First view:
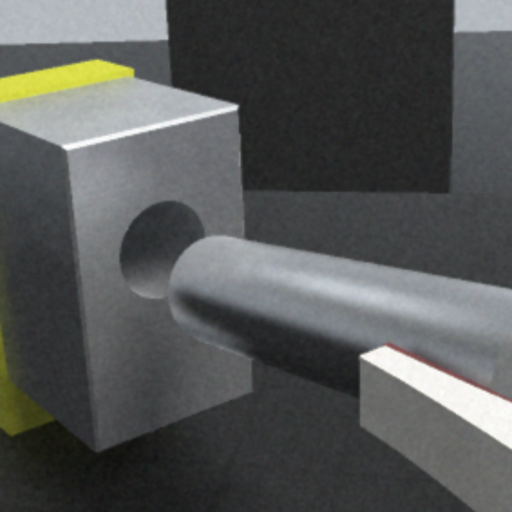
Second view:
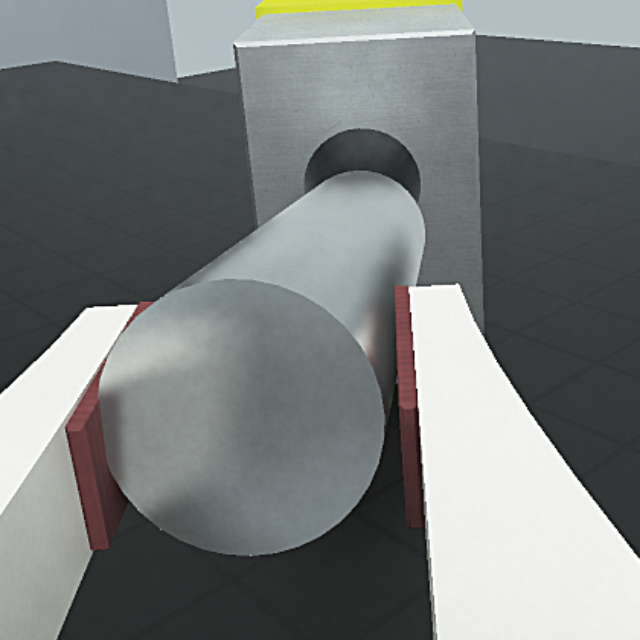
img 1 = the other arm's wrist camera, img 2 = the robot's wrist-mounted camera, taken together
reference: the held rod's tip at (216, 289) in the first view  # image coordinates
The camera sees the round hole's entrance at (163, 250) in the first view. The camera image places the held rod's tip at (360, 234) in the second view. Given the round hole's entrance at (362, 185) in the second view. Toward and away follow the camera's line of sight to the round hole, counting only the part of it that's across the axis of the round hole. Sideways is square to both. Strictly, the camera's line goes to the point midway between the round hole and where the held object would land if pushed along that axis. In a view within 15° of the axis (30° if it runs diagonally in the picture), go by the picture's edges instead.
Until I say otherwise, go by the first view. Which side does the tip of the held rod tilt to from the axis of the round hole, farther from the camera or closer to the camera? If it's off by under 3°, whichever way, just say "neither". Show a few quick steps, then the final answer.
If it were straight, the held rod would be seen about 40° from end-on
It's seen about 31° from end-on
Its back end leans 40 - 31 = 9° closer to the camera, so its tip points farther from the camera
Answer: farther
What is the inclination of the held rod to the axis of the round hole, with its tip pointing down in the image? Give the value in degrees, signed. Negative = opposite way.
6
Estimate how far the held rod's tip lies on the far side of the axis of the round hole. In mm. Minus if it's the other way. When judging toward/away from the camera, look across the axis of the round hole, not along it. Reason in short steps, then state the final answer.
The first view: tip at (216, 289), round hole at (163, 250)
The second view: tip at (360, 234), round hole at (362, 185)
Let g be the gap along the axis, d the offset away from the first view's camera, and s the offset downward in the first view
s ≈ 3.5 mm
In the first view it looks 18.9 mm out along the axis: 0.6 g + 0.8 d - 0.01 s = 18.9
In the second view it looks 0.3 mm across the axis (right is positive): 0.87 d - 0.49 s = 0.3
Solving: g = 28.5 mm, d = 2.3 mm
Answer: 2.3
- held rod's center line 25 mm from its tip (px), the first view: (261, 301)
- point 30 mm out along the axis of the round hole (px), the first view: (218, 277)
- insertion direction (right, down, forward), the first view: [-0.53, -0.27, 0.80]
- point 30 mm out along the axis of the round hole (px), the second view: (360, 220)
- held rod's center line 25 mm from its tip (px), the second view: (349, 252)
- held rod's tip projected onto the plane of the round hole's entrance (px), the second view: (362, 200)
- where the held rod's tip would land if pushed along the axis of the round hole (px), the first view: (163, 262)
